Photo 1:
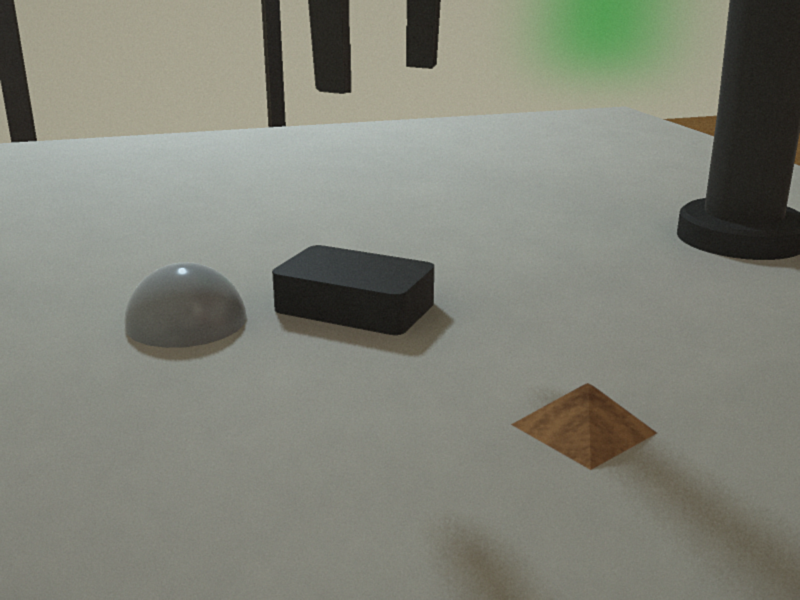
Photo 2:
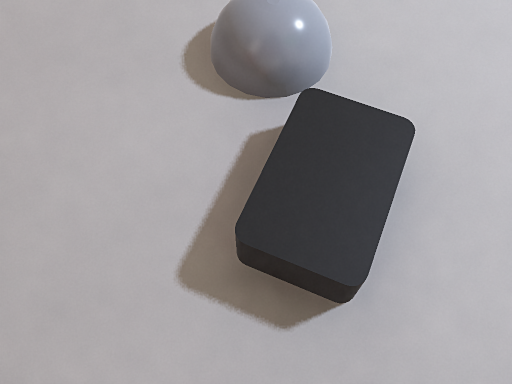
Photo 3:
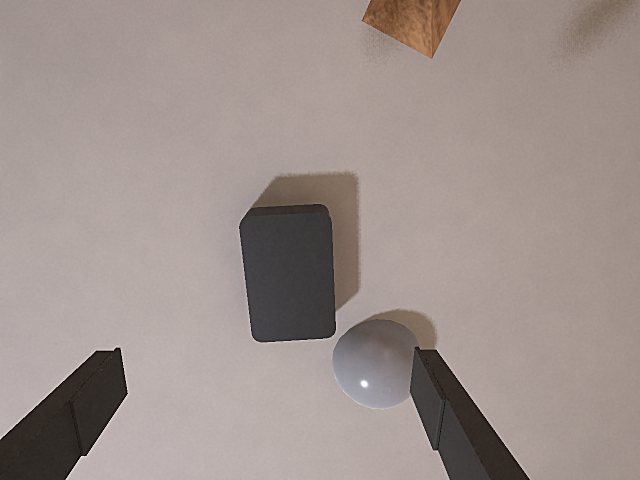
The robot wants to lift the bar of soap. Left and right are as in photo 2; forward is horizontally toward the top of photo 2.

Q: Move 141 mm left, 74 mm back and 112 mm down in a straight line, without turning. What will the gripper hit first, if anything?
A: Nothing
